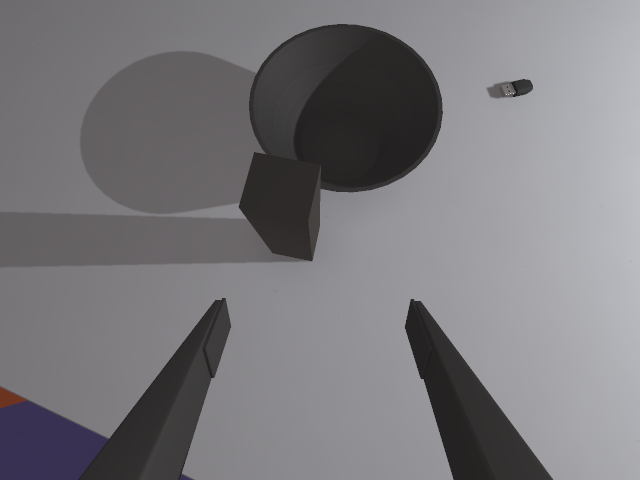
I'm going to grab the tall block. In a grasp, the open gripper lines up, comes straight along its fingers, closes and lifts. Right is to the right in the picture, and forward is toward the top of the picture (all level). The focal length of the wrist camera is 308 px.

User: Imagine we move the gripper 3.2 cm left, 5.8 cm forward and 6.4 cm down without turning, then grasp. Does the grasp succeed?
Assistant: Yes
